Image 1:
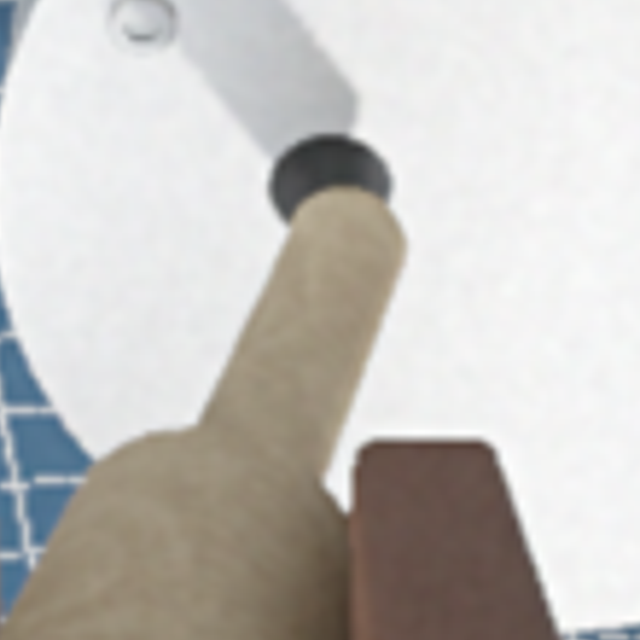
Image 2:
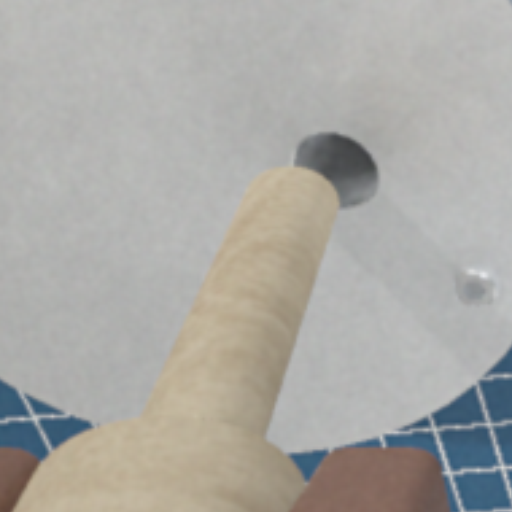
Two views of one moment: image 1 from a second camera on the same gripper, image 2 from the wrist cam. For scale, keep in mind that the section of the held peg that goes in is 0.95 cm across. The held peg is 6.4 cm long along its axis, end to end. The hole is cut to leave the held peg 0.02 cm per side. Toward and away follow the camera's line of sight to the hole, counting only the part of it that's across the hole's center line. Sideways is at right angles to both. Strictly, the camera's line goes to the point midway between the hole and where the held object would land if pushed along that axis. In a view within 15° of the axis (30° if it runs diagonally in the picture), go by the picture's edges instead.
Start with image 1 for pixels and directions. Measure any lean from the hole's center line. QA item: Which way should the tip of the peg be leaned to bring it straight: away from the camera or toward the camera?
The tip should be leaned 8° toward the camera.
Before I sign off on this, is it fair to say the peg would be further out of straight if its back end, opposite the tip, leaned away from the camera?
No
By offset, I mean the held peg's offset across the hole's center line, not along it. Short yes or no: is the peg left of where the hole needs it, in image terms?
No
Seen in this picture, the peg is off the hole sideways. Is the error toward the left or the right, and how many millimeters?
Toward the right, 1 mm
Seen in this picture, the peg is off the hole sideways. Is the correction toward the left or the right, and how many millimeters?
Toward the left, 1 mm
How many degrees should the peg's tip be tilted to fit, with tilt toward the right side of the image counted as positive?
-14°
